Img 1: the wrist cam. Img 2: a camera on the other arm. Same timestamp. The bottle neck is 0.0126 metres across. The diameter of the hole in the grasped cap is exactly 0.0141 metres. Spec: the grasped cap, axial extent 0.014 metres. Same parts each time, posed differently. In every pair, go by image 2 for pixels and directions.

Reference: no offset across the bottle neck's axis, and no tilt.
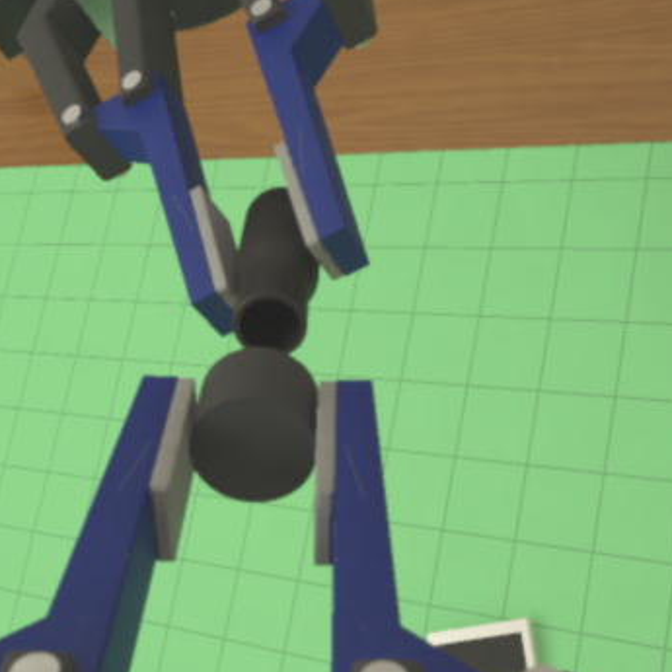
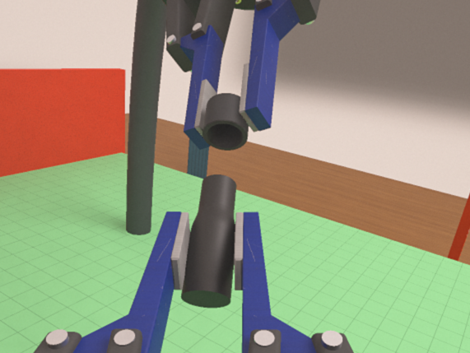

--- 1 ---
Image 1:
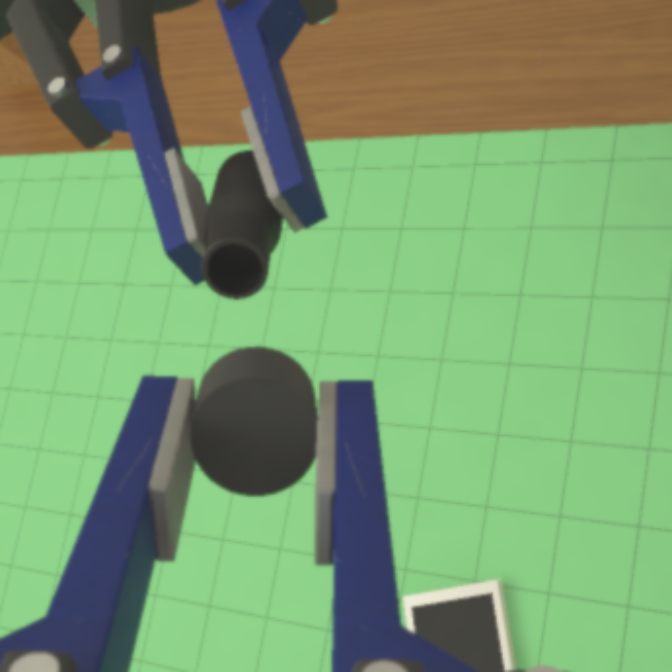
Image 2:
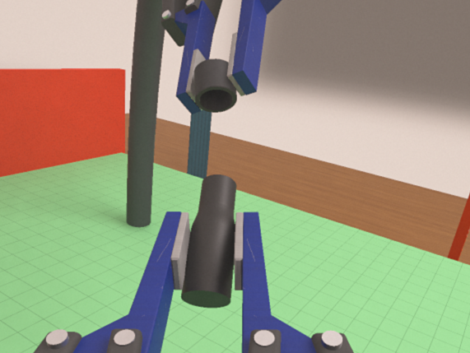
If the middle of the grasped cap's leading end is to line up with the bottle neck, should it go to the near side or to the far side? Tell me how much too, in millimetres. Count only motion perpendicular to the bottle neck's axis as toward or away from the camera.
4.6 mm to the near side
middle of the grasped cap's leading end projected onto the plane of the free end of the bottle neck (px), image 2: (203, 189)

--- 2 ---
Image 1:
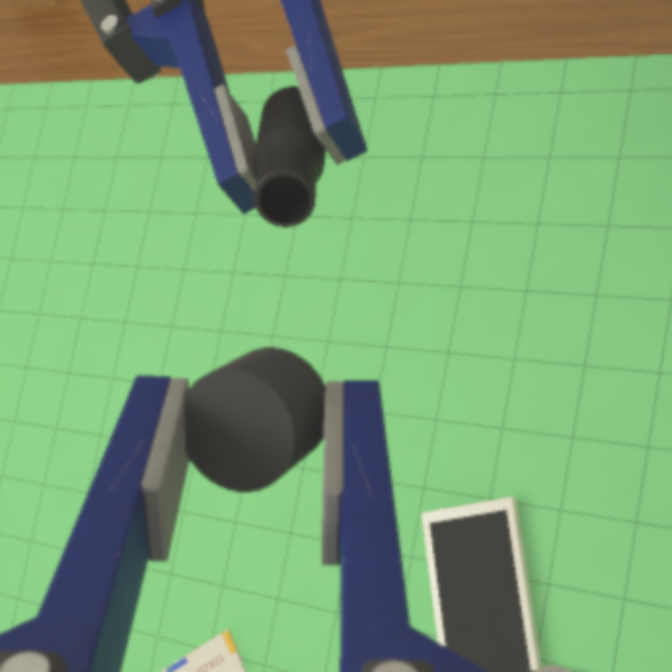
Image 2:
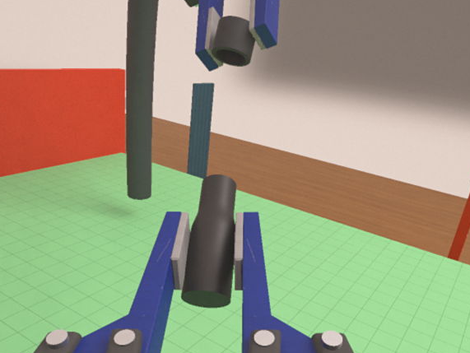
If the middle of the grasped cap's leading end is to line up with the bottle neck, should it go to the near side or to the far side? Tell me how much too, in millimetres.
1.8 mm to the near side
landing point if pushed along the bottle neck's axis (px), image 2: (214, 186)

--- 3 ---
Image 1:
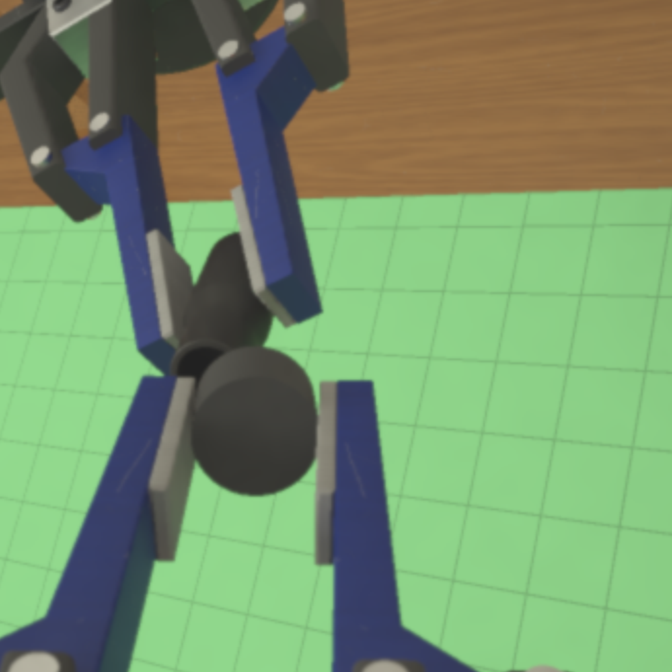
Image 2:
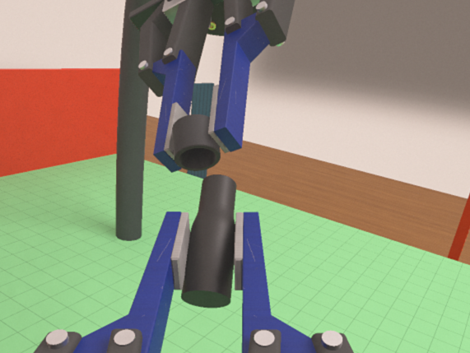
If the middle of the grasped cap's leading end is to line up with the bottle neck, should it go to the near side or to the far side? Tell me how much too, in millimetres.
3.6 mm to the near side
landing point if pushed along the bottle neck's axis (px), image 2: (193, 186)

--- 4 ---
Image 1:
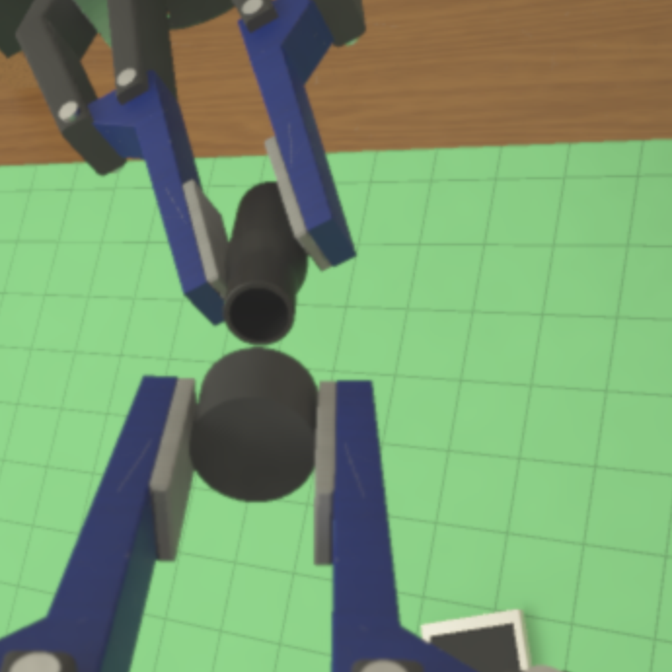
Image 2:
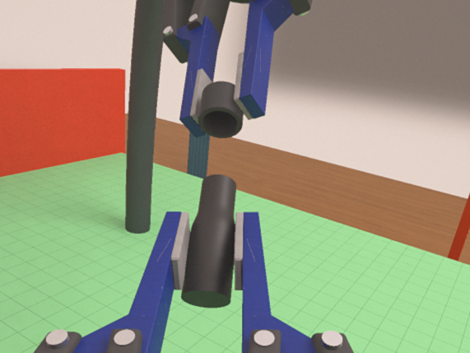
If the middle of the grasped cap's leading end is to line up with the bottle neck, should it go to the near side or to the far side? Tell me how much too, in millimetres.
0.4 mm to the near side
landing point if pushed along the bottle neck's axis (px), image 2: (212, 183)

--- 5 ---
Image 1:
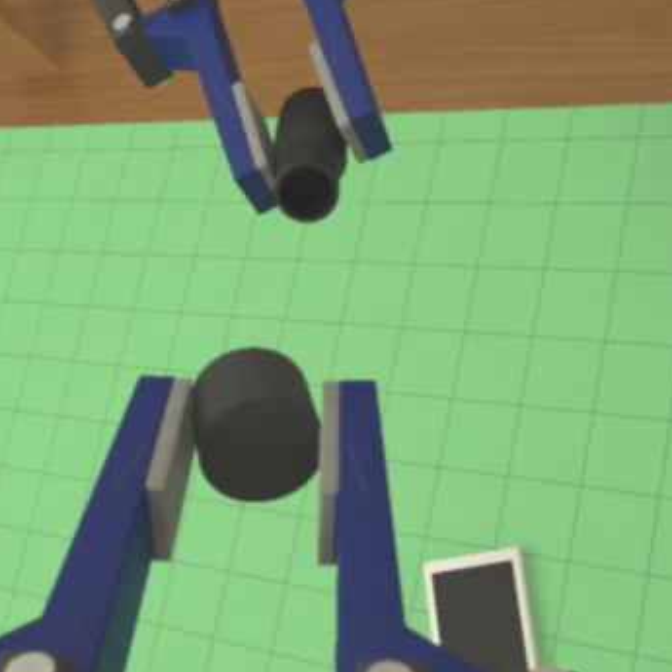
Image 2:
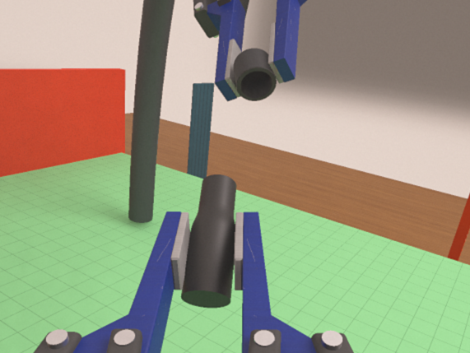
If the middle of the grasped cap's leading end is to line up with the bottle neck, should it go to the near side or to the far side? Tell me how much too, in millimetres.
5.3 mm to the near side
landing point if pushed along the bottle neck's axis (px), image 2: (247, 195)
